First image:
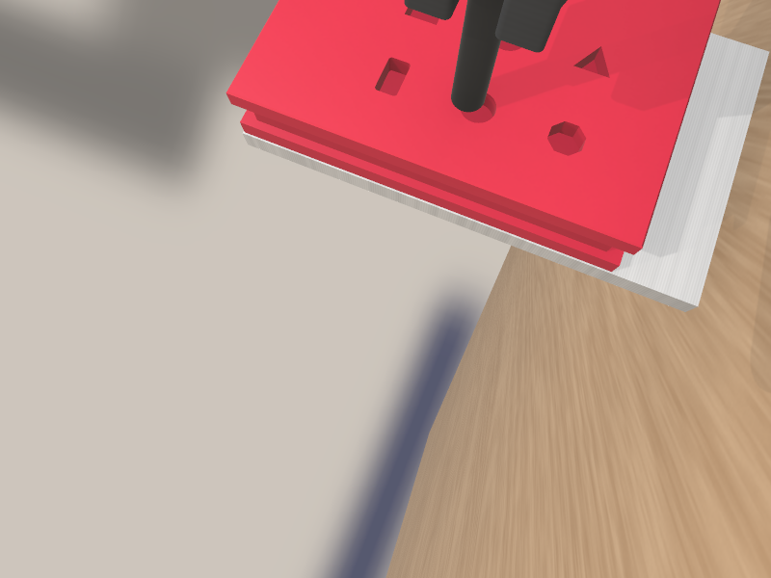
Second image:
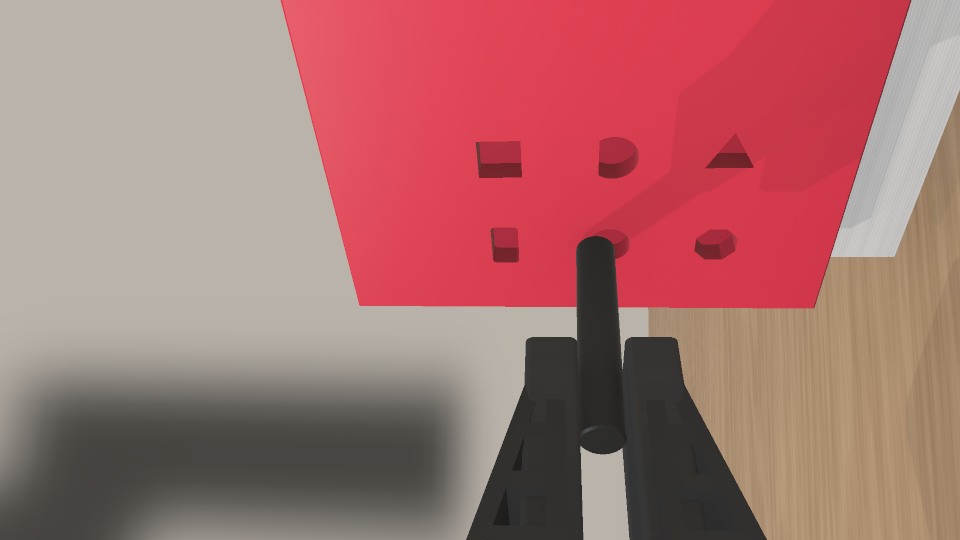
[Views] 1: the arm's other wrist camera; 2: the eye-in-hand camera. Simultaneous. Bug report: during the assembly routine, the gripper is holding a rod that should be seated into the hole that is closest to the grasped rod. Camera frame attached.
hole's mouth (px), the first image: [478, 106]
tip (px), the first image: [467, 98]
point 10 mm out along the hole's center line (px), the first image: [486, 76]
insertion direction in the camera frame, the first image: [0.01, 0.26, 0.96]
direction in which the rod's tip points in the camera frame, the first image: [0.01, 0.28, 0.96]
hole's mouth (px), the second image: [609, 245]
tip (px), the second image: [595, 249]
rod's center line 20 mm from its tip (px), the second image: [598, 328]
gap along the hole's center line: 1.4 mm
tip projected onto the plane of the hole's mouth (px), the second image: [595, 244]
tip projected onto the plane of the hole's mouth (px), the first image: [466, 102]
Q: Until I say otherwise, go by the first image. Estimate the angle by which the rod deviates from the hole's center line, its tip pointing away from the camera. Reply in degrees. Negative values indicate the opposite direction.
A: -1
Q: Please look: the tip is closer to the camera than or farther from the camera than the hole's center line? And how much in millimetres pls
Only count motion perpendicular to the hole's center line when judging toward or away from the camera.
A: 0.5 mm farther
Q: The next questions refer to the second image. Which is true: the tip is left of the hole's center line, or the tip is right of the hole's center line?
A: left
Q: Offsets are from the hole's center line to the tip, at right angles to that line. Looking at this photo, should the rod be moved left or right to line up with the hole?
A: It should be moved right.
